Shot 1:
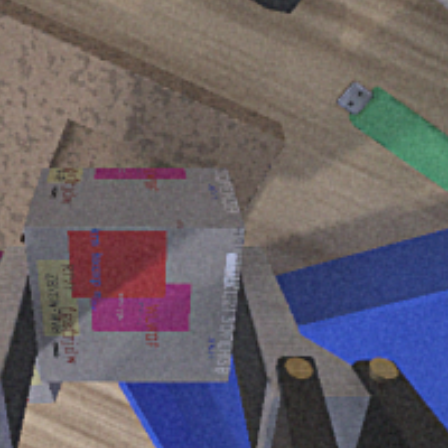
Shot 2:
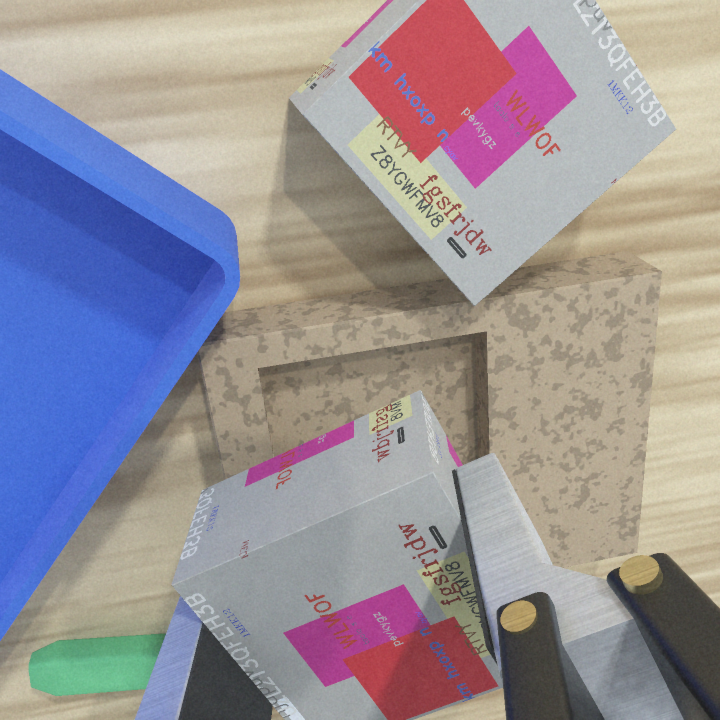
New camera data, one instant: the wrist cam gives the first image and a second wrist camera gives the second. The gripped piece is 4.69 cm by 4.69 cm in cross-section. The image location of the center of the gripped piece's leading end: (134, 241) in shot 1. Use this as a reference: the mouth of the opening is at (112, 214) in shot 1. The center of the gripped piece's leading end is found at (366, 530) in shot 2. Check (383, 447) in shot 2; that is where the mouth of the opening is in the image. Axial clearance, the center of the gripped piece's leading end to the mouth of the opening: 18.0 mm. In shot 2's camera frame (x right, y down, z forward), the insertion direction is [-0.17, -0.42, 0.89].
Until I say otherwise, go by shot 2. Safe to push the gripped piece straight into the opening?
No. Swing the gripped piece's rear end 10° right, pivoting on its leading end. Roll it 23° clockwise, as seen from its rear end. Move the gripped piece 8.8 mm right and 5.1 mm towards the camera. Then guide it straight in.

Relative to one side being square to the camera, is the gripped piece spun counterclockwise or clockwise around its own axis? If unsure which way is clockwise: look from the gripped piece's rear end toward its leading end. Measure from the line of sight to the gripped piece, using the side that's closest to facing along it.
counterclockwise
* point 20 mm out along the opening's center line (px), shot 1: (98, 252)
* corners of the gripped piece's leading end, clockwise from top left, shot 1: (42, 167), (226, 167), (214, 306), (54, 306)
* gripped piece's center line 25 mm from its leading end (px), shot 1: (134, 308)
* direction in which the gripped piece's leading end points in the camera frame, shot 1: [0.00, -0.44, 0.90]
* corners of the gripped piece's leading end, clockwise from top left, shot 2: (201, 489), (420, 389), (521, 567), (320, 646)
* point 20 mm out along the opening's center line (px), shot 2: (404, 502)
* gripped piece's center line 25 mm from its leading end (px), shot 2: (367, 625)
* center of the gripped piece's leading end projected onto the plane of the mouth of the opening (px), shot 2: (351, 479)
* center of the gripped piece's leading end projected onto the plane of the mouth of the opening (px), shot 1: (143, 209)

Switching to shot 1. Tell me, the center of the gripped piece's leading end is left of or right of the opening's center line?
right

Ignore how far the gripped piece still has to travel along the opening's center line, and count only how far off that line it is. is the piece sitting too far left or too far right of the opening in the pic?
too far right
